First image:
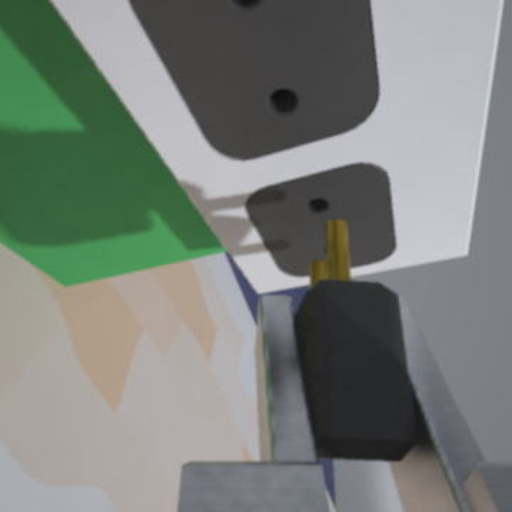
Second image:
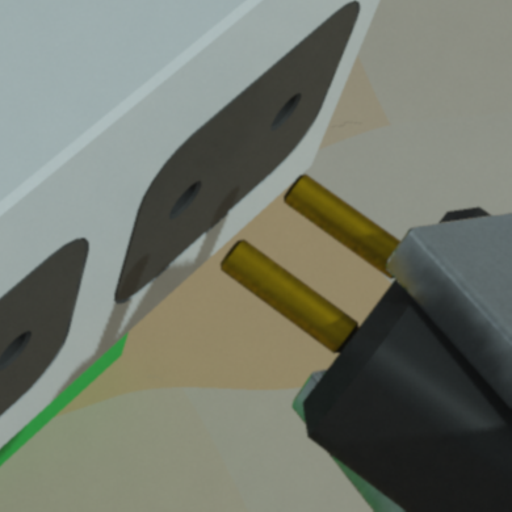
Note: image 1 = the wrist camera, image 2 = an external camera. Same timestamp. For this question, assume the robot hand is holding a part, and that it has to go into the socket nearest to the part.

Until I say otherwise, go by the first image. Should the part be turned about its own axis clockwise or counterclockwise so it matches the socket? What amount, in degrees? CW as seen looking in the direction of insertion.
counterclockwise, 22 deg

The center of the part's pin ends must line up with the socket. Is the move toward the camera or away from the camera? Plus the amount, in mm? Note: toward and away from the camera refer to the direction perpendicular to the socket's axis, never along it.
away, 5.0 mm

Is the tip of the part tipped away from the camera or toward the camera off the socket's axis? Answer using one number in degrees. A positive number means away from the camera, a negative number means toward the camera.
-7

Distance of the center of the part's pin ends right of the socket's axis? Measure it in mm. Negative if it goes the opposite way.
-0.3

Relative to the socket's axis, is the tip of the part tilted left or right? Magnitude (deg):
right, 5 deg

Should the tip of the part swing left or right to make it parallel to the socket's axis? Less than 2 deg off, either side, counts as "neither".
left

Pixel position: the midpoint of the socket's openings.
(325, 230)

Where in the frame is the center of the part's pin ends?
(325, 244)

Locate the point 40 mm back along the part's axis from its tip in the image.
(335, 438)

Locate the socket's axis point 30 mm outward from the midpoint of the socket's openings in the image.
(343, 346)

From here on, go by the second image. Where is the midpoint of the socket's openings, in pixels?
(236, 155)

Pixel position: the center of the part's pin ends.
(261, 217)

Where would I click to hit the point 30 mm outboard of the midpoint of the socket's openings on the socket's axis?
(446, 315)

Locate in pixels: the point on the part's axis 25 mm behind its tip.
(446, 351)

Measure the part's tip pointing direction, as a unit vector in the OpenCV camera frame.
[-0.76, -0.59, 0.27]

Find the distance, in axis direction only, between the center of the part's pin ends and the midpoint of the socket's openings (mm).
7.7 mm

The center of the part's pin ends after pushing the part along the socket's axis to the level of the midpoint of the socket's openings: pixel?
(210, 177)

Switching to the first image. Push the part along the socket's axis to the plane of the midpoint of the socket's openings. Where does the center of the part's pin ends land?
(322, 218)

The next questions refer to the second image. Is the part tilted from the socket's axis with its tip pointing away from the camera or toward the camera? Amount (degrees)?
toward, 8 deg

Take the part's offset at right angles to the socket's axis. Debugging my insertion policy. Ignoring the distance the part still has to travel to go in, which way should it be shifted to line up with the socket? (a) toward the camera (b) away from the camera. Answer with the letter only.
b

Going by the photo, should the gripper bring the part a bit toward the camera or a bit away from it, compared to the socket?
A bit away from the camera, 3.0 mm.
